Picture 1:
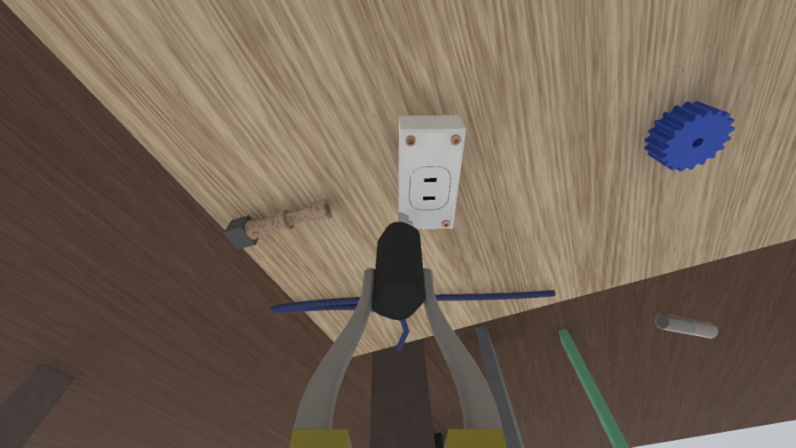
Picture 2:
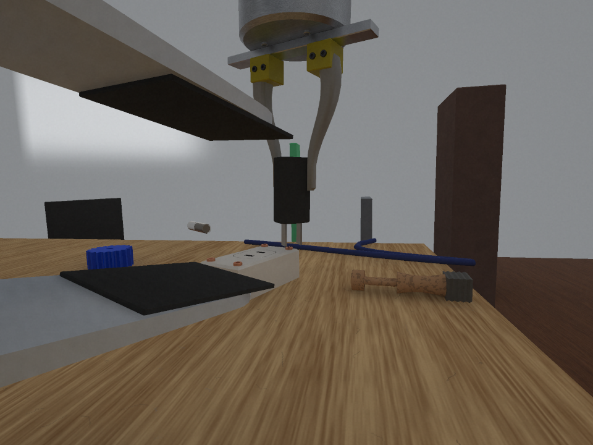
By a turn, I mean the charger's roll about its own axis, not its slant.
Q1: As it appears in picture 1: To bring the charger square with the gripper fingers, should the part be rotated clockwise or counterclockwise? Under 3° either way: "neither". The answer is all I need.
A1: Counterclockwise
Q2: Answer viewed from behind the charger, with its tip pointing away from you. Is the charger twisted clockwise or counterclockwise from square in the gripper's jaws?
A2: Clockwise
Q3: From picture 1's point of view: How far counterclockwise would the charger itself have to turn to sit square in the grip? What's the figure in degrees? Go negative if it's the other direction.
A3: 29
